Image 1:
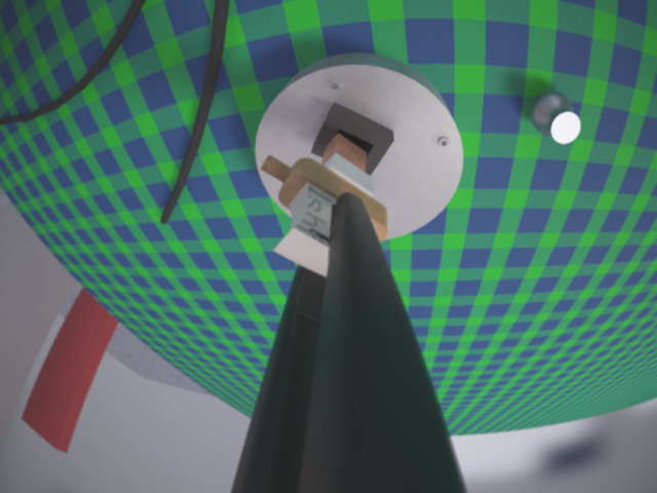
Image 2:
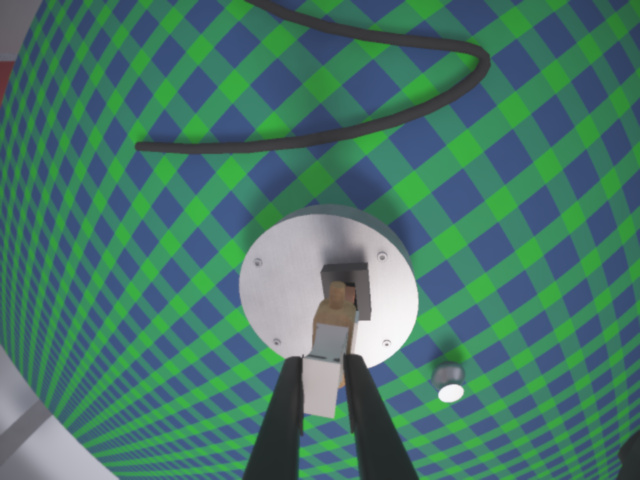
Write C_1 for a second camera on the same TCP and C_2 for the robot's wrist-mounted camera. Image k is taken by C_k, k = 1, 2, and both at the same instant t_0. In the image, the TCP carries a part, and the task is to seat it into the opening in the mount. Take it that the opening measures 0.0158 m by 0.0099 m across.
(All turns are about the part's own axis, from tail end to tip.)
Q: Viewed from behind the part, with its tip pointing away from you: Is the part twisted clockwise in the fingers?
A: yes
